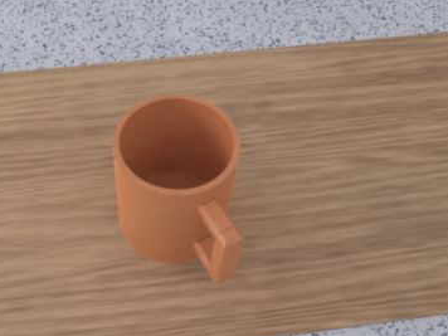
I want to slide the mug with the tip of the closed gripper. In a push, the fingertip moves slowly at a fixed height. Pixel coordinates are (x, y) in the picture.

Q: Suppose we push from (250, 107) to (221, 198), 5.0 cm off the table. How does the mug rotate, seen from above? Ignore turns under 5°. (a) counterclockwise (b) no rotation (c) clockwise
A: c
